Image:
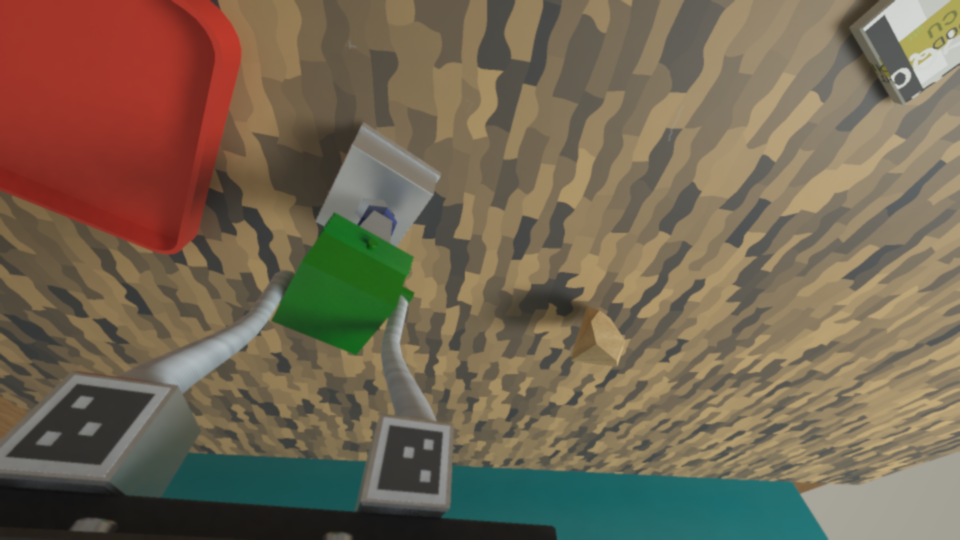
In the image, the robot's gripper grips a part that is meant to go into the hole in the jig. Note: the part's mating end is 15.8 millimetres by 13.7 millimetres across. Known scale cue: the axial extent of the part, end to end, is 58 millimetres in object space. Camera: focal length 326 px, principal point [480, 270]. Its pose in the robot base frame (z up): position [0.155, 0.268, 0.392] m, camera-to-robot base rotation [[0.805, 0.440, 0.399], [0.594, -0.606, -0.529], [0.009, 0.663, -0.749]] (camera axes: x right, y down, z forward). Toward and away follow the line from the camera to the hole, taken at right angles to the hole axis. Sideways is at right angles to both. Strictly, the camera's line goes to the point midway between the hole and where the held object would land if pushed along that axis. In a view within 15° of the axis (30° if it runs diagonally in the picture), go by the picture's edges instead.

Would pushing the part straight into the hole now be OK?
Not yet. Tilt the part's rear end 2.4° to the right, pivoting on its tip. Shift the part 3 mm to the left and 5 mm further from the camera. Then guide it straight in.
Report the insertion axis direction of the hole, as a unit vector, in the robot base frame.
[0.00, 0.00, -1.00]
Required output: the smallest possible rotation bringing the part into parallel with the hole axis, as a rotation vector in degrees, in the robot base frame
[1, 3, 0]
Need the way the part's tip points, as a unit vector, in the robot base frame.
[0.05, -0.03, -1.00]
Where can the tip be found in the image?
[379, 219]
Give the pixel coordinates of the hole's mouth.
[375, 214]
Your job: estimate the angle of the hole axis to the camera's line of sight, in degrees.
35.6
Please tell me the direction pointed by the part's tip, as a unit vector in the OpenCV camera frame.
[0.01, -0.63, 0.78]
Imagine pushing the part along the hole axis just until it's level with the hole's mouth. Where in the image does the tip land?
[384, 208]
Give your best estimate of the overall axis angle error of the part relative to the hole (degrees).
3.0
